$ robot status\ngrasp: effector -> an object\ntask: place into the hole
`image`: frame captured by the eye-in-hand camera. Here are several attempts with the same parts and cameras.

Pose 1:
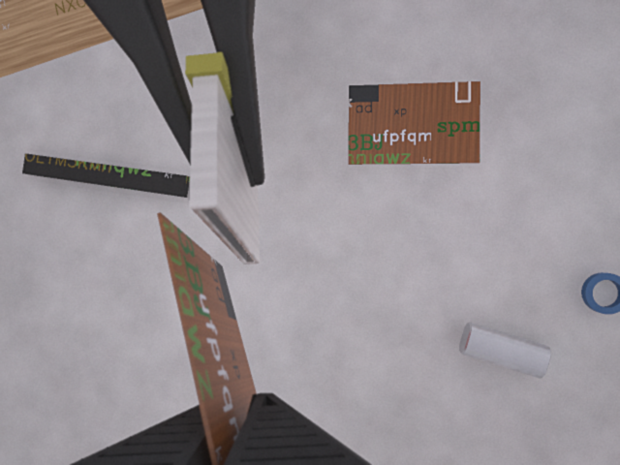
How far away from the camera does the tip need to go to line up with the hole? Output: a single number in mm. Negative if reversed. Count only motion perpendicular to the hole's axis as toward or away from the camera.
0.2
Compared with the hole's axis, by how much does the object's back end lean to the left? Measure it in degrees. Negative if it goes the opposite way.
-14
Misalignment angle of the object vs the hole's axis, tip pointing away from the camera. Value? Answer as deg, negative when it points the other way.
5
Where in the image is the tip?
(196, 245)
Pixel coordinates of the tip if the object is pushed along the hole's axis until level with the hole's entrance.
(196, 242)

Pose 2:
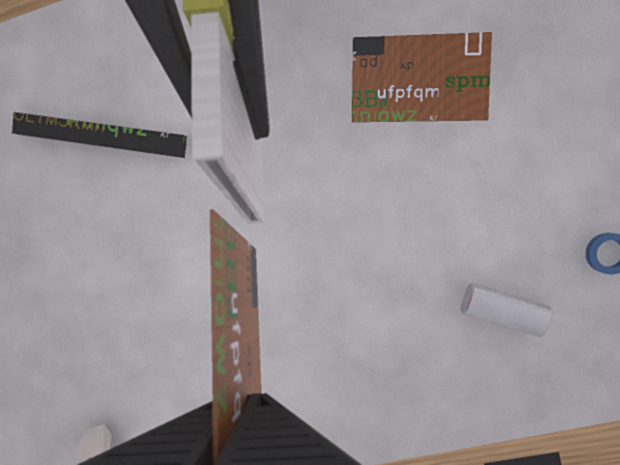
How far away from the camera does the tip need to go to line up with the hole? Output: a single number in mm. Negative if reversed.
0.4
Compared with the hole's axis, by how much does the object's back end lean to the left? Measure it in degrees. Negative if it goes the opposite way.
0
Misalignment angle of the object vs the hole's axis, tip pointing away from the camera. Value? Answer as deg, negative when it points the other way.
-1
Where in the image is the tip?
(238, 233)
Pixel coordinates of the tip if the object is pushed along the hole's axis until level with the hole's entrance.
(237, 199)

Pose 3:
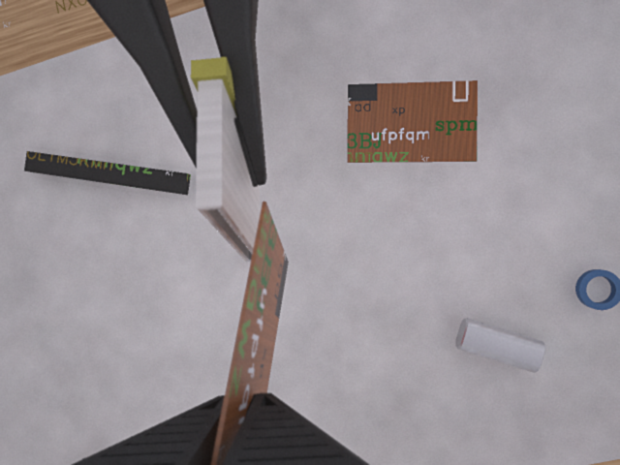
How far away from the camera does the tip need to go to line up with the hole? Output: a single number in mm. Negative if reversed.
7.9
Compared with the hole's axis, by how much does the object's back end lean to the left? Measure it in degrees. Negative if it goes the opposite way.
12
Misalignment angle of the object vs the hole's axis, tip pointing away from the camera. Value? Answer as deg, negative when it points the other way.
0
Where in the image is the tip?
(278, 237)
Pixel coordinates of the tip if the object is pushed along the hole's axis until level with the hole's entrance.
(278, 232)

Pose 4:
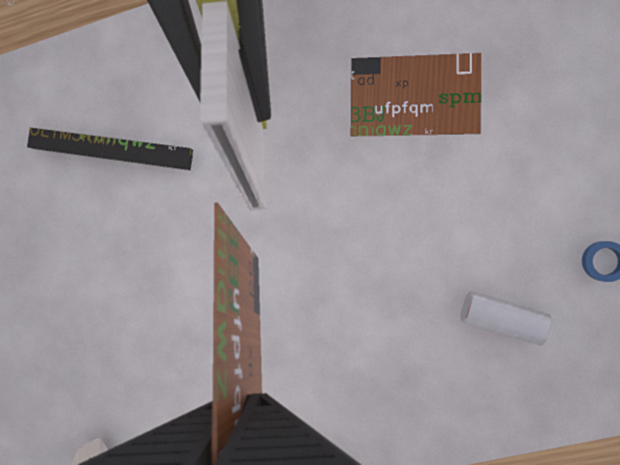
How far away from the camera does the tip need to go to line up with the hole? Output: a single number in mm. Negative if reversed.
0.0
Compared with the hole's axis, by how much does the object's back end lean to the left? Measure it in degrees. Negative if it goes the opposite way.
0
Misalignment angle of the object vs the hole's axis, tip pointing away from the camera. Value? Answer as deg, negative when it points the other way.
0
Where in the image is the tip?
(241, 236)
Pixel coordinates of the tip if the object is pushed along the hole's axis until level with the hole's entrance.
(240, 176)

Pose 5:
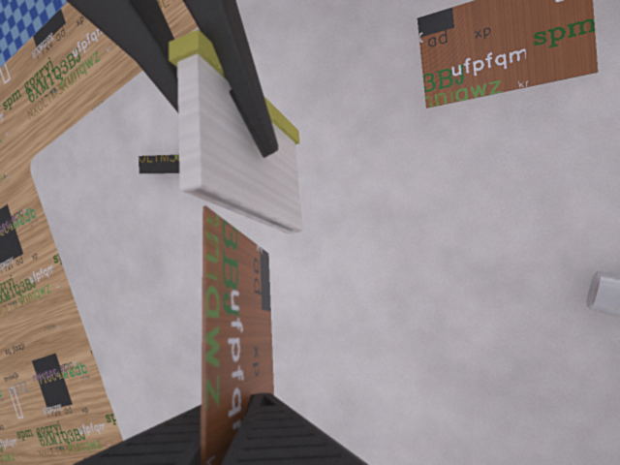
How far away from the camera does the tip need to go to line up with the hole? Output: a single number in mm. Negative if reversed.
5.5
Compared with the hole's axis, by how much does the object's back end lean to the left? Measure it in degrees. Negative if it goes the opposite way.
2
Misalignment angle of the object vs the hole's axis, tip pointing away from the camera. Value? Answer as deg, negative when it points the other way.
1
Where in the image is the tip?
(243, 234)
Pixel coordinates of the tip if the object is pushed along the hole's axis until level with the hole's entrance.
(242, 211)

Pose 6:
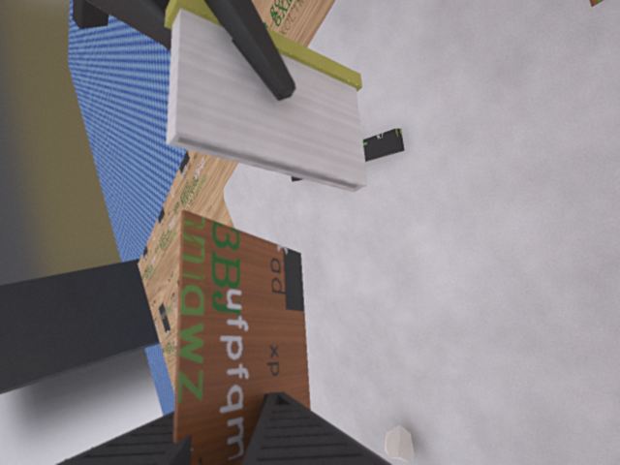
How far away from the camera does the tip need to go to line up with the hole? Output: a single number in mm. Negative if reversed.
-13.2
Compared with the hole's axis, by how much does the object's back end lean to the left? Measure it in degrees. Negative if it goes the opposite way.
0
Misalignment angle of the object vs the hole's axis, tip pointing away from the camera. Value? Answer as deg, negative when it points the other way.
-1
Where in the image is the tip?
(253, 235)
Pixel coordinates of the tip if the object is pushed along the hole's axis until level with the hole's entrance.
(251, 189)

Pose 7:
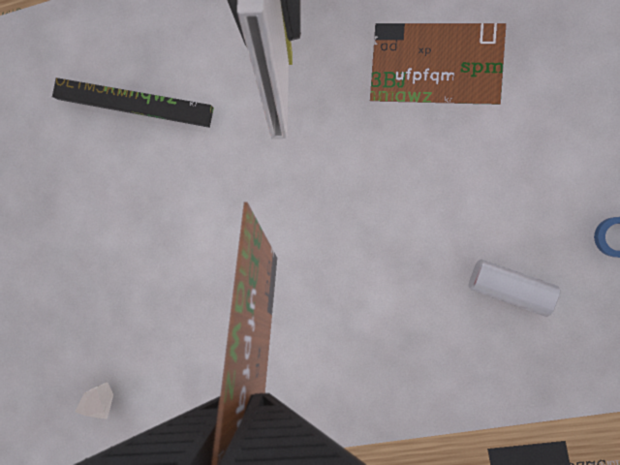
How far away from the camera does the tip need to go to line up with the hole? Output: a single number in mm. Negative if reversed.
-3.9
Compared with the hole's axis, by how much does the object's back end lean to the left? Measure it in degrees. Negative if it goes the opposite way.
4
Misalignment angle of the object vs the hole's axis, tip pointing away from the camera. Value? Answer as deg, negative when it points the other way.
-1
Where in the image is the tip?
(264, 235)
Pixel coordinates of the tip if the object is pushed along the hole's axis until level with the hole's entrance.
(269, 98)

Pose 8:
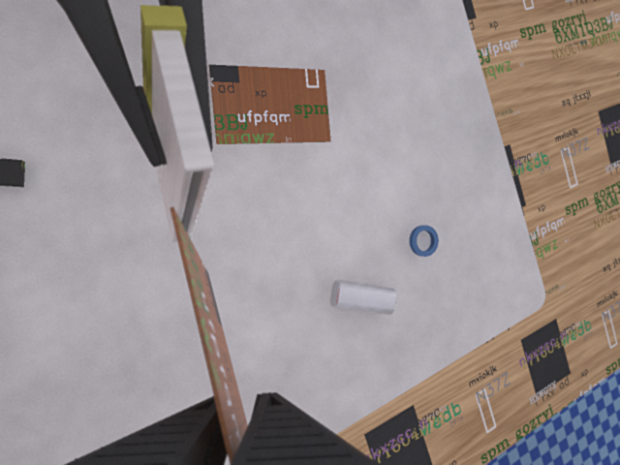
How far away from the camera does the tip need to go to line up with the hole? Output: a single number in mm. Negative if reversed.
-6.6
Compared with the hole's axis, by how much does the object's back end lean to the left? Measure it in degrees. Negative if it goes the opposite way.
-1
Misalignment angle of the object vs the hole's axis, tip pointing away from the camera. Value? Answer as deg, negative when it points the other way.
10
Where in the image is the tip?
(193, 247)
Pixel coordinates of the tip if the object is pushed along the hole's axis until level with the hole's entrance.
(187, 220)
